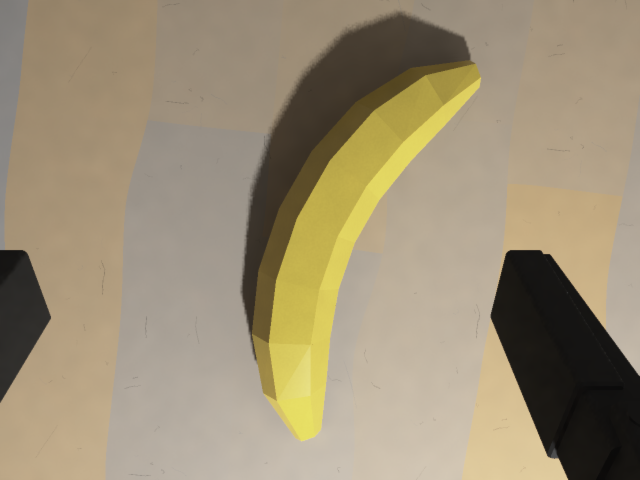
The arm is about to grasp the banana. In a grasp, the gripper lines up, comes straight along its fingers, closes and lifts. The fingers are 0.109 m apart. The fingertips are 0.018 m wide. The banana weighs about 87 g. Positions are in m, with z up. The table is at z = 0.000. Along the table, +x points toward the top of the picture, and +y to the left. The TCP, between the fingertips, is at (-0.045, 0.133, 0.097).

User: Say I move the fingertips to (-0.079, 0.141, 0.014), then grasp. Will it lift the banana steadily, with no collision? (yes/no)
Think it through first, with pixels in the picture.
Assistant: Open fingertips: (130, 338) and (402, 337)
Their height above the table: 0.014 m
Way in: clear.
The fingers overlap it by 0.017 m from their tips.
Width at the pads: 0.029 m
Once gripped, the pads press on it about 15° from head-on.
Weight: about 87 g
Center of mass: (334, 233)
The pads can hold that.
Answer: yes
